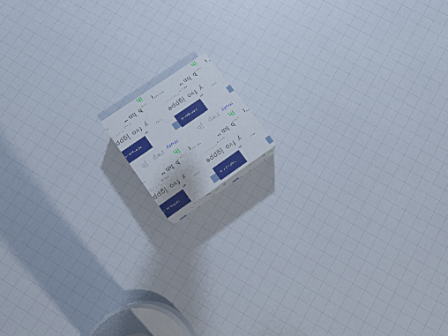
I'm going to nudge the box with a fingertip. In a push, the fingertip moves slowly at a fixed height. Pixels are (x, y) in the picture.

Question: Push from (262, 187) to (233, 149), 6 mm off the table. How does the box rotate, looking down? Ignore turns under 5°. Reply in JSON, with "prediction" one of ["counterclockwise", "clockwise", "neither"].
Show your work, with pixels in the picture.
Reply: In the picture, it goes mostly up.
The center of mass is at (190, 138).
The push's line passes right of the center of mass.
Pushing up, right of the center of mass, turns it counterclockwise.
Answer: {"prediction": "counterclockwise"}
